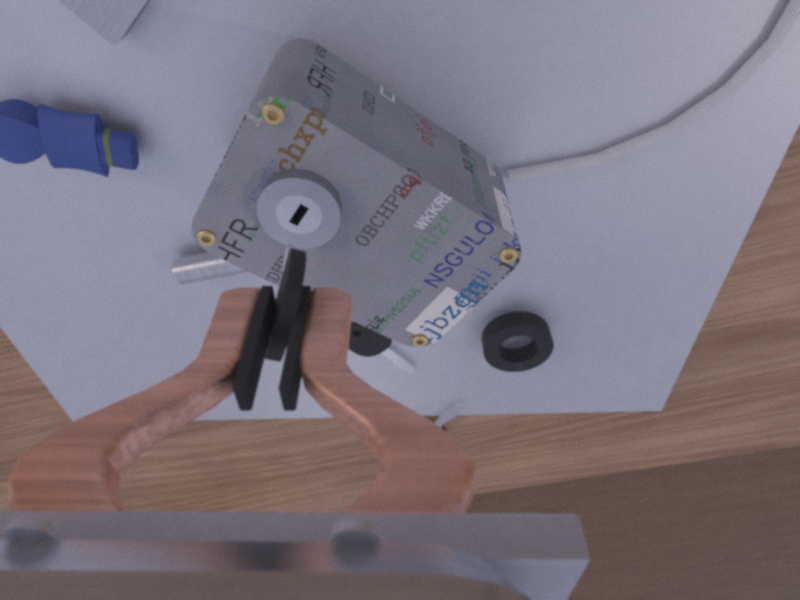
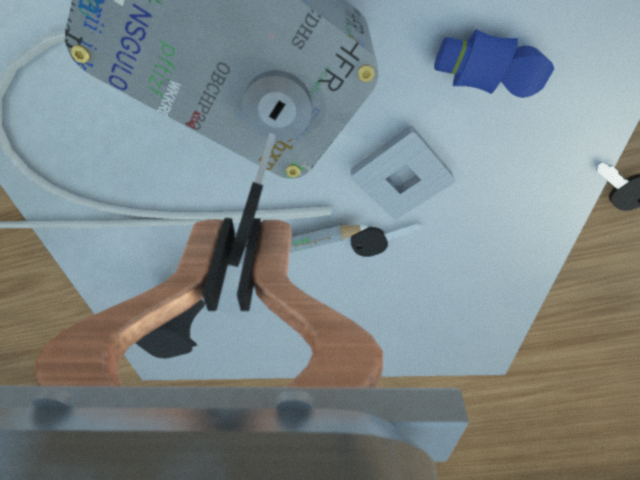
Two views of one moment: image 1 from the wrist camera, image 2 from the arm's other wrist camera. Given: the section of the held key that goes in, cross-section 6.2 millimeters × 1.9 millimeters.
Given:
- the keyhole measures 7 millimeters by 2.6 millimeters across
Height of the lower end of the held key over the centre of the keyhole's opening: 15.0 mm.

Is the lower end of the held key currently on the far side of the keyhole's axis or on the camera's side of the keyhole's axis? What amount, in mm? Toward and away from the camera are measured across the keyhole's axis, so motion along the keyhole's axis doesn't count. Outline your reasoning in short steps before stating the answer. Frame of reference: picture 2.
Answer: Picture 2: leading end at (272, 135), keyhole at (277, 110)
Picture 1: leading end at (290, 246), keyhole at (298, 215)
Let g be the gap along the axis, d the offset away from picture 2's camera, and s the offset to the right in picture 2
s ≈ 0.0 mm
In picture 2 it looks 7.4 mm out along the axis: 0.45 g + 0.89 d = 7.4
In picture 1 it looks 8.0 mm out along the axis: 0.57 g - 0.82 d + 0.05 s = 8.0
Solving: g = 15.0 mm, d = 0.7 mm
=> far side, 0.7 mm

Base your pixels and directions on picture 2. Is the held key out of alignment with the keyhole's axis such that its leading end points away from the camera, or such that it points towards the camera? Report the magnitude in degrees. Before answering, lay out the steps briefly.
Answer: If it were straight, the held key would be seen about 30° from end-on
It's seen about 48° from end-on
Its tail end leans 48 - 30 = 18° away from the camera, so its leading end points towards the camera
=> towards, 18 degrees

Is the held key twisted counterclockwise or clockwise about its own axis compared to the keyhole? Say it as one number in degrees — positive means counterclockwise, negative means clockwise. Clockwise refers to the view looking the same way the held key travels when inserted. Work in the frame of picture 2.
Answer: 14

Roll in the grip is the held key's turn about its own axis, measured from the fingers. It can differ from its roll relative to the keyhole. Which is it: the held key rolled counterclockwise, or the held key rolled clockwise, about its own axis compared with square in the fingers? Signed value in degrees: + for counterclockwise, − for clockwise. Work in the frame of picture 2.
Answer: -19

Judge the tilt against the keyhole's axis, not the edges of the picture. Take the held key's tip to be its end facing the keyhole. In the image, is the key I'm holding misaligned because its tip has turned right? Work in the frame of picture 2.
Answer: Yes

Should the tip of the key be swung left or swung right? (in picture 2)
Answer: It should be swung left.

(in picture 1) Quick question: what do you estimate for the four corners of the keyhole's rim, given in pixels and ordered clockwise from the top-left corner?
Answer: (300, 203), (309, 208), (297, 226), (288, 221)

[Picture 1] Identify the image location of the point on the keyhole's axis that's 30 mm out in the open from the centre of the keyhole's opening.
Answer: (280, 289)

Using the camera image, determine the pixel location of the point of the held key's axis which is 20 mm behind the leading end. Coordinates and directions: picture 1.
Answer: (287, 280)

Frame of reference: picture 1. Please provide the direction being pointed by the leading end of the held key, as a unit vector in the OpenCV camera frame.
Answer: [-0.14, -0.45, 0.88]

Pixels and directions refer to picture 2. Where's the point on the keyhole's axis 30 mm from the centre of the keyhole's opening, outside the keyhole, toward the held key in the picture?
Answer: (266, 162)

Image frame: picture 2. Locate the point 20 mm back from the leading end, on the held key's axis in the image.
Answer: (255, 189)

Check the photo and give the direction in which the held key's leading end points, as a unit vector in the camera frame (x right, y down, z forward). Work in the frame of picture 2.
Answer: [0.15, -0.84, 0.51]

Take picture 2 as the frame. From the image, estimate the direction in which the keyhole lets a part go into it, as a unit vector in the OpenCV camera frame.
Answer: [0.01, -0.68, 0.73]

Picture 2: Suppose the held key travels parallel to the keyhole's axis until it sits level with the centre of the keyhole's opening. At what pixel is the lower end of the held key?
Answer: (276, 112)

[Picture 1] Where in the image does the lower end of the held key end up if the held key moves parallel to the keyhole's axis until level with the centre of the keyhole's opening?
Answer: (299, 212)

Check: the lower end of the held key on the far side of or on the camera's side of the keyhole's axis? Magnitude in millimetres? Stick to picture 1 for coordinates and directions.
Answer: camera's side, 0.7 mm

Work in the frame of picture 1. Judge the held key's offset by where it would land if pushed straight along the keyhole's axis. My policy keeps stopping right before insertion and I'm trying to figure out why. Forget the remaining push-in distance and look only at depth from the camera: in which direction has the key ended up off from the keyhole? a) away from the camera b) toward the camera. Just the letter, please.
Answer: b
